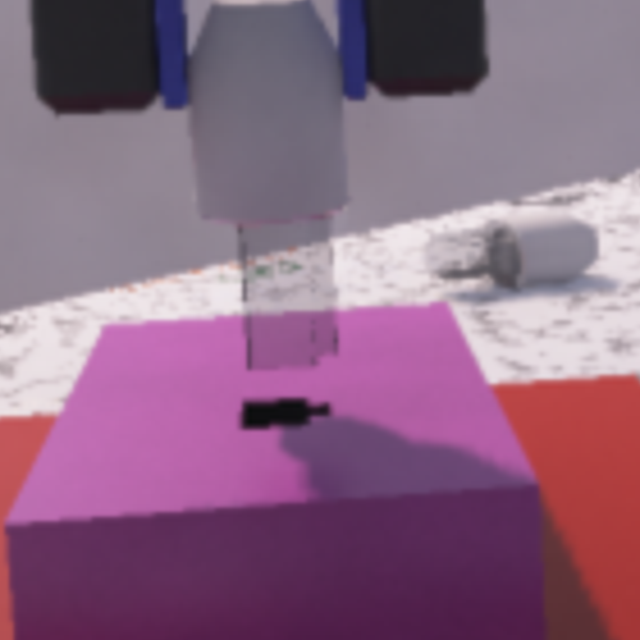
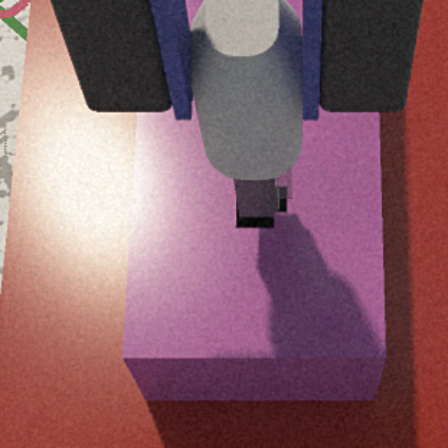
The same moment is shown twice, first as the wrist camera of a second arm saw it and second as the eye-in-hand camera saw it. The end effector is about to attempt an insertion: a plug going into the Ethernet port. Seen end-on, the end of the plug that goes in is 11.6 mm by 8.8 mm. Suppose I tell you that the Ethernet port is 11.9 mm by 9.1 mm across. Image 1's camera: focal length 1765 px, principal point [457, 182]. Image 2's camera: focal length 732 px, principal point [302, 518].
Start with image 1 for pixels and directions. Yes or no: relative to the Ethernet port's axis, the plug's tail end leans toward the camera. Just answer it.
yes

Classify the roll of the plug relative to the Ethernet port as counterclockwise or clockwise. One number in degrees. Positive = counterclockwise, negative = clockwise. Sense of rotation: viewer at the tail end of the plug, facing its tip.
0.0

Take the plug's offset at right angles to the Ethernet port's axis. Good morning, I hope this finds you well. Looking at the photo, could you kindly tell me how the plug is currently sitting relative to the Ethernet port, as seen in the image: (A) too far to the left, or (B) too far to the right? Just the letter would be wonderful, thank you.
B

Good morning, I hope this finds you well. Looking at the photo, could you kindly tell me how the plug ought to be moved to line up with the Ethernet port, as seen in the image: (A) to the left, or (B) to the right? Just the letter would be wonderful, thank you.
A

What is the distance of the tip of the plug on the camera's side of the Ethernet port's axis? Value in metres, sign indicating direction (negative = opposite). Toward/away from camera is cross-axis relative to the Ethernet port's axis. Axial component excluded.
+0.0025
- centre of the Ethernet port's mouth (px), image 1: [274, 413]
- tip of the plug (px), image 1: [282, 351]
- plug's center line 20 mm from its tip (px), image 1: [269, 154]
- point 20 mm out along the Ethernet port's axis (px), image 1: [263, 217]
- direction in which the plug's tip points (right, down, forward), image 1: [0.04, 0.98, 0.22]
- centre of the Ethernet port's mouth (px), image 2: [255, 199]
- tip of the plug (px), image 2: [259, 185]
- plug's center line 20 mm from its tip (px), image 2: [251, 103]
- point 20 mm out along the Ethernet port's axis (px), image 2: [247, 113]
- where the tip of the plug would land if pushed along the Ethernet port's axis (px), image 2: [261, 211]
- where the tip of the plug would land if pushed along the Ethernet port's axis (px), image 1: [286, 418]
